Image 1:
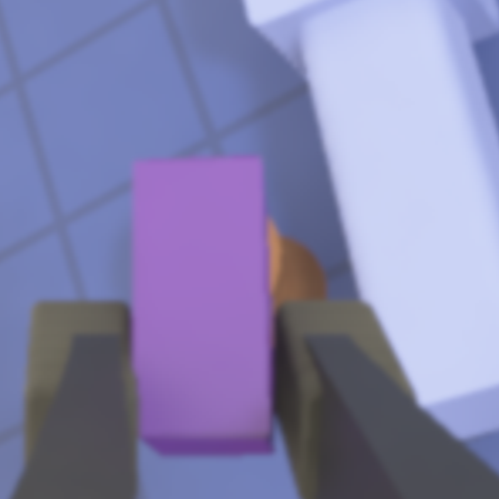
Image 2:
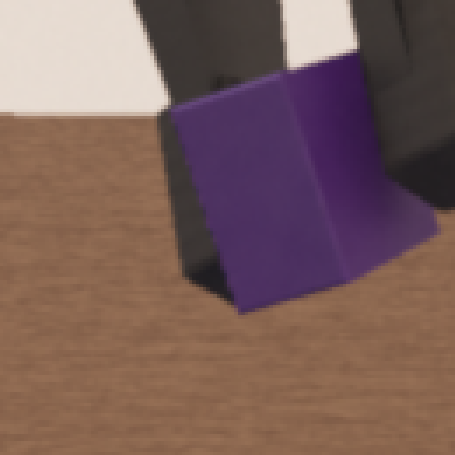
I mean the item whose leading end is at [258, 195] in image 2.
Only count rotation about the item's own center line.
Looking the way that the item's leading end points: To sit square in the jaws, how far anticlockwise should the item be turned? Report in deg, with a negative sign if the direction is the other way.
-9

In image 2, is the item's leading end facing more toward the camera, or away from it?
toward
